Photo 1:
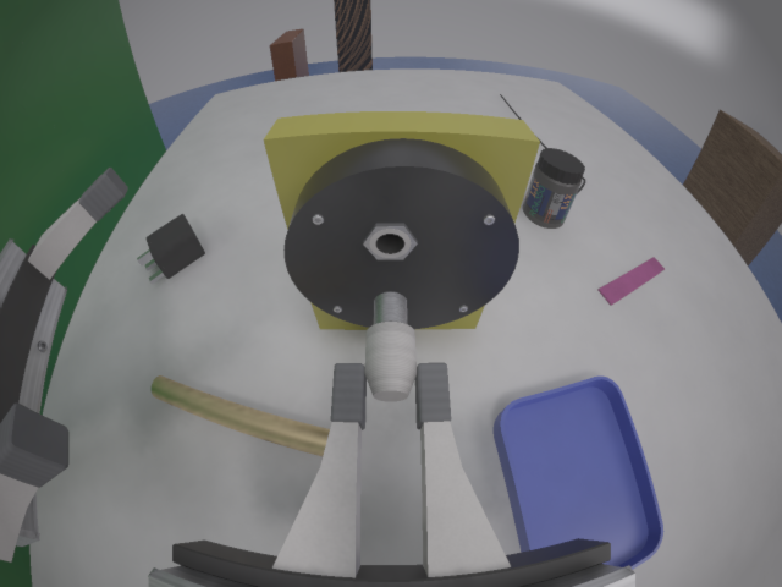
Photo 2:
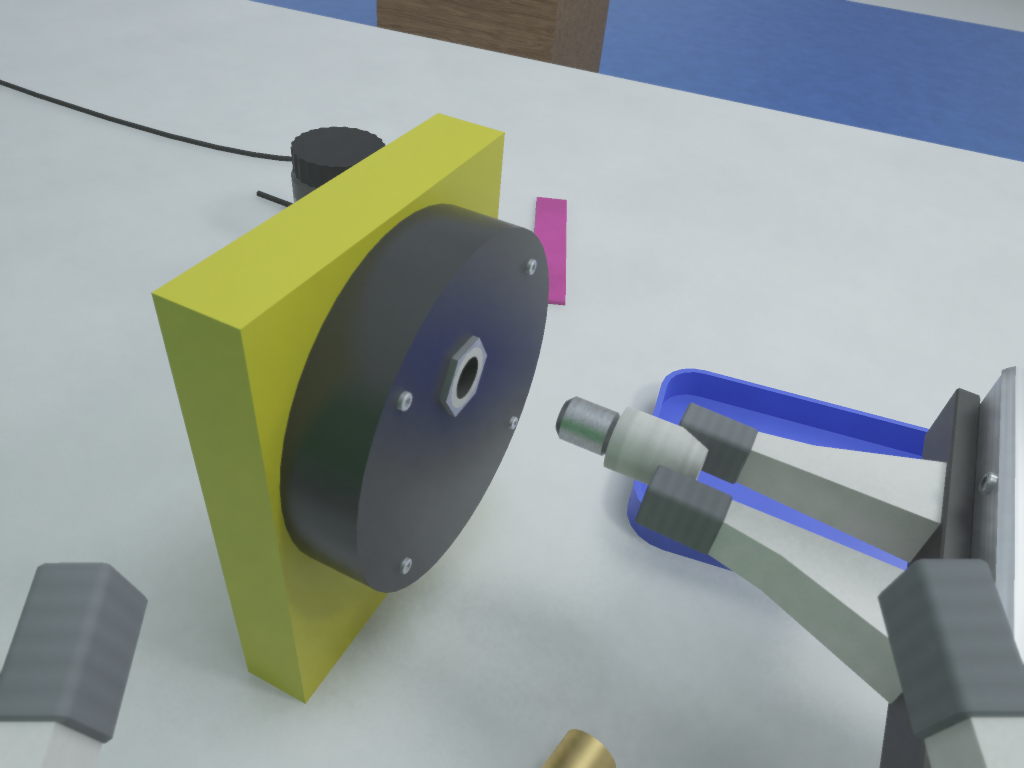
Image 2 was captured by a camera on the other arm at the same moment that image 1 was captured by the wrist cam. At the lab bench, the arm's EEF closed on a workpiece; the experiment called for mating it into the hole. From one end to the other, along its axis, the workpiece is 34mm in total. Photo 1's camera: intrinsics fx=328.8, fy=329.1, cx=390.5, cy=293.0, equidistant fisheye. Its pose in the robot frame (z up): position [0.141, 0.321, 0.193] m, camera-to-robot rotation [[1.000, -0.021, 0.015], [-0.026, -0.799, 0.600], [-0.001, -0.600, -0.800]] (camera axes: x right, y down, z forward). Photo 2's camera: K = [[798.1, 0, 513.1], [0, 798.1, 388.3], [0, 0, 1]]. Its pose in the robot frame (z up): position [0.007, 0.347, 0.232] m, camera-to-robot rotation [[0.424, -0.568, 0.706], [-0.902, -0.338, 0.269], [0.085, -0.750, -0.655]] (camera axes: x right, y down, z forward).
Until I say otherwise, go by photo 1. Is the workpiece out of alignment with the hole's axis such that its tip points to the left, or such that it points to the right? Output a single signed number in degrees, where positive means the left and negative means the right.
0

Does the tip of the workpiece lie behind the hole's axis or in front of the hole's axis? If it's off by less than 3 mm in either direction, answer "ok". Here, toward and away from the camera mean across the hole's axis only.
ok
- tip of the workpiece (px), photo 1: (390, 298)
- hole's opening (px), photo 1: (390, 244)
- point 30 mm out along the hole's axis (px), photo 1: (390, 308)
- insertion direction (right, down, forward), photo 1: [0.00, -0.80, 0.60]
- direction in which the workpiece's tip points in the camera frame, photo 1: [0.00, -0.80, 0.60]
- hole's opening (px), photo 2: (467, 377)
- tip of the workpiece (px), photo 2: (562, 415)
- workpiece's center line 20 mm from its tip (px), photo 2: (640, 446)
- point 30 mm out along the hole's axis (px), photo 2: (577, 421)
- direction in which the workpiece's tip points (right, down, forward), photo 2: [-0.89, -0.35, 0.28]
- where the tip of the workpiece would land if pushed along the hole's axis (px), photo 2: (467, 377)
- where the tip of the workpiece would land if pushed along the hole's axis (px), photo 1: (390, 243)
